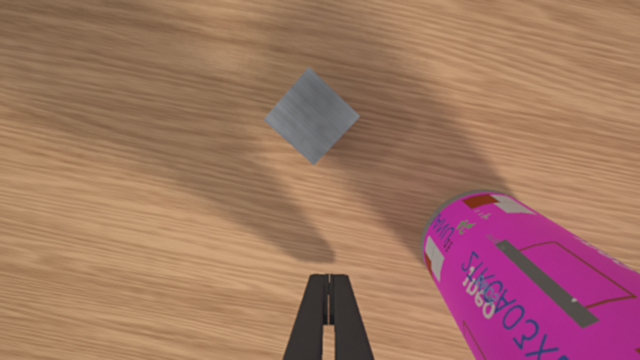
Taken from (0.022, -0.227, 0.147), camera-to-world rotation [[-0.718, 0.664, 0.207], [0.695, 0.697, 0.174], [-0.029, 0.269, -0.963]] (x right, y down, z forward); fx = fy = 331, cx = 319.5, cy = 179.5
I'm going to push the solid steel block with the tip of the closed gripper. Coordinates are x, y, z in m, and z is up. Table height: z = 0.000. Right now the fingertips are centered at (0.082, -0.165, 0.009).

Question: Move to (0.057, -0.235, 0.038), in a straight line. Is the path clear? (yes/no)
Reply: yes

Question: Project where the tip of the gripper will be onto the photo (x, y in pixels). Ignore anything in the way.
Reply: (236, 145)

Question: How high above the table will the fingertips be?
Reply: 0.038 m

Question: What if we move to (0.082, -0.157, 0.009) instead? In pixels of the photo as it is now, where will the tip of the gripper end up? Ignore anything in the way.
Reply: (339, 287)

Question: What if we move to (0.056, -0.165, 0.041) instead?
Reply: (379, 283)

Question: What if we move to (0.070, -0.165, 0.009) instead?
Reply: (347, 262)
